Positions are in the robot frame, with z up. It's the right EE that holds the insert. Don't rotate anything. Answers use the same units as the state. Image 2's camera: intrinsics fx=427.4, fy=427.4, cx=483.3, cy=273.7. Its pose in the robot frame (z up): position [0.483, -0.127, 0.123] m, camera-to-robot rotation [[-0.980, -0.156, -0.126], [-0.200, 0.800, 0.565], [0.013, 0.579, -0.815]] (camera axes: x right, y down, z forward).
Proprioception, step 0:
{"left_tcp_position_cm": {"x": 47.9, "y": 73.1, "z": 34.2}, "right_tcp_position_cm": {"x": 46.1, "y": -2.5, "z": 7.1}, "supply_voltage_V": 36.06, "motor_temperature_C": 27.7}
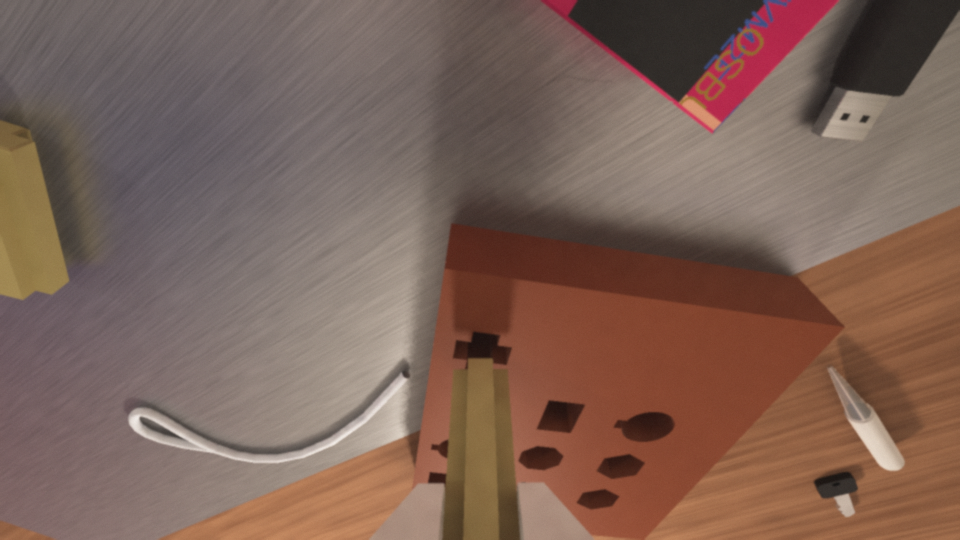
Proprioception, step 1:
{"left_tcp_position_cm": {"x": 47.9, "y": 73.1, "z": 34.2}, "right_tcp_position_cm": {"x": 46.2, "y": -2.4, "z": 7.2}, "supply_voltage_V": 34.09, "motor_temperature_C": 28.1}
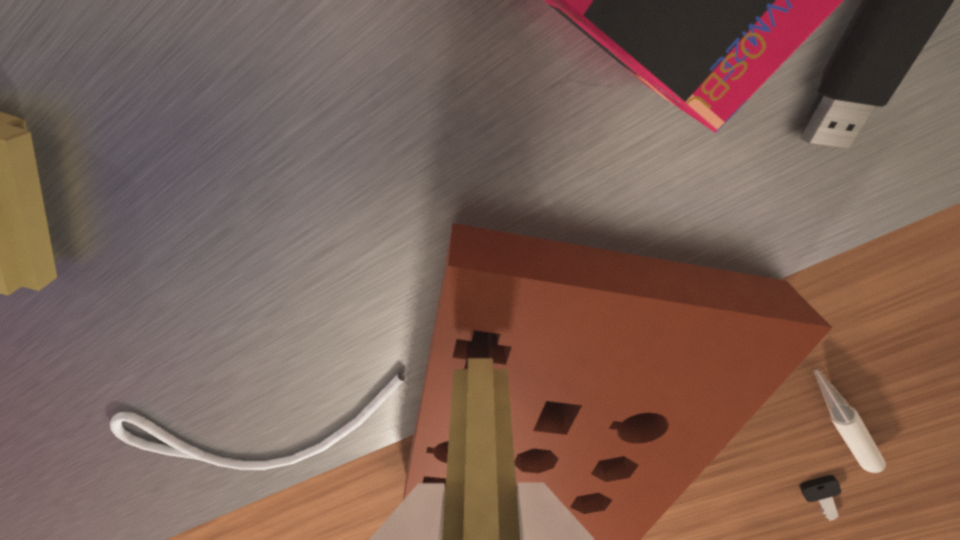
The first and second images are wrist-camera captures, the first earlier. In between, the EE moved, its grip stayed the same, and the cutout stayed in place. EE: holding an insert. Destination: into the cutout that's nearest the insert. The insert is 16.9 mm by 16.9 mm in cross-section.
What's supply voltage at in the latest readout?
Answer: 34.09 V
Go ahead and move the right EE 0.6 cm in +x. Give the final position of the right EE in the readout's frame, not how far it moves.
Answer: {"x": 46.8, "y": -2.4, "z": 7.2}
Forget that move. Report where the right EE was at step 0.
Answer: {"x": 46.1, "y": -2.5, "z": 7.1}
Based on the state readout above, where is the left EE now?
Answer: {"x": 47.9, "y": 73.1, "z": 34.2}
